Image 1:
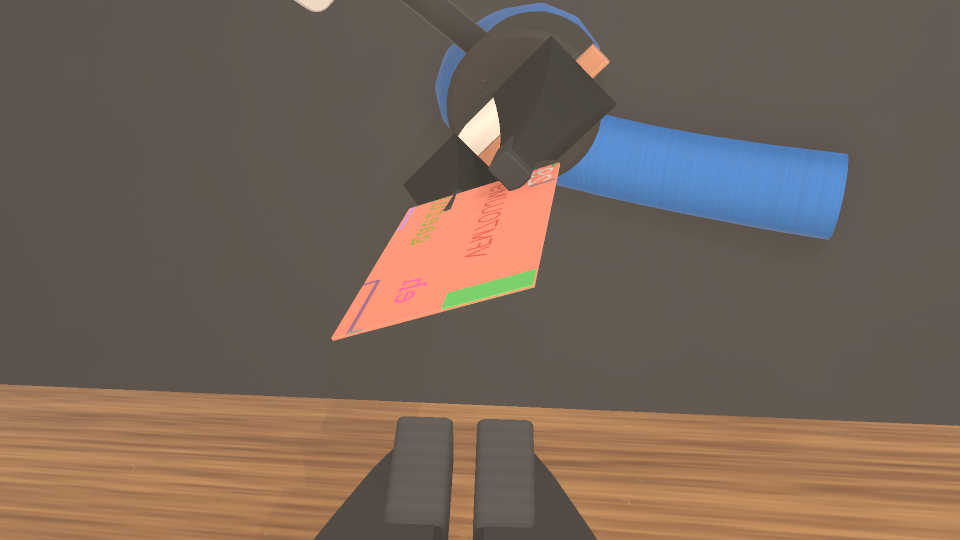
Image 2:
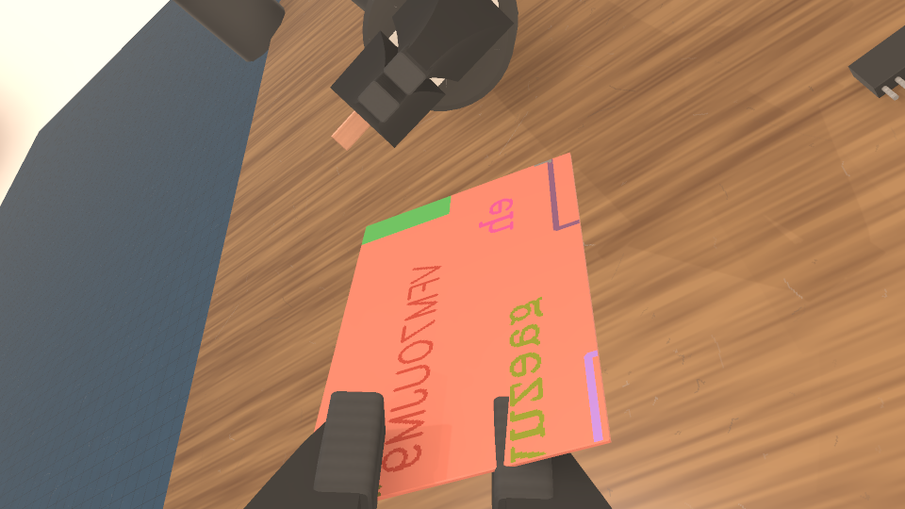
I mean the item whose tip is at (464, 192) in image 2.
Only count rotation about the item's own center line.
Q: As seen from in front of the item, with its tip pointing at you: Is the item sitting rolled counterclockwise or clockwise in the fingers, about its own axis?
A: clockwise

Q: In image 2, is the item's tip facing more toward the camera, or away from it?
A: away

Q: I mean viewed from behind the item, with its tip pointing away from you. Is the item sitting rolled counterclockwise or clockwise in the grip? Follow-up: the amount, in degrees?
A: 25.5 degrees counterclockwise

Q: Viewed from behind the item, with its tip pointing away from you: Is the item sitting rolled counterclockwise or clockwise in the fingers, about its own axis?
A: counterclockwise

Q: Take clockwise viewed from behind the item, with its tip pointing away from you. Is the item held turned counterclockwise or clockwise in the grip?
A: counterclockwise
